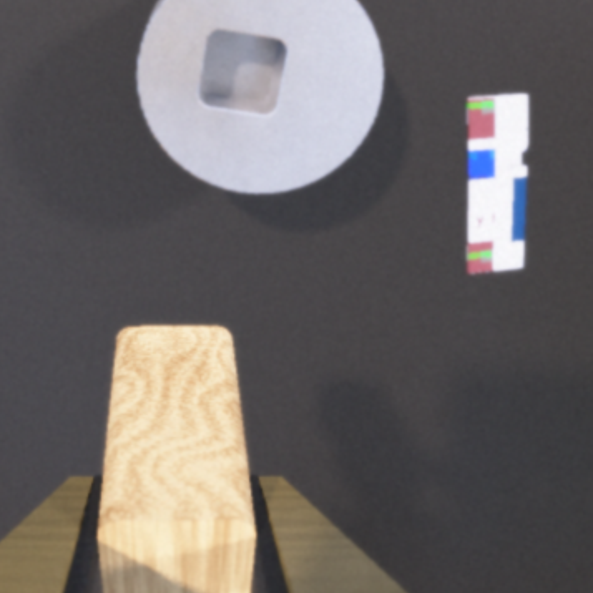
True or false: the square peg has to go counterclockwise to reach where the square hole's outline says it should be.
False.
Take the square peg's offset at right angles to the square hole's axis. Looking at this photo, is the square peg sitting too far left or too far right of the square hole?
It's sitting too far left.
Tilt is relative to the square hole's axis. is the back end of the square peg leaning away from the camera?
yes
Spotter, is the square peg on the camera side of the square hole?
No
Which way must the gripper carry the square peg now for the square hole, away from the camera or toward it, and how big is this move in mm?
Toward the camera, 34 mm.
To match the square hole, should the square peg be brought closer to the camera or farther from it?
Closer
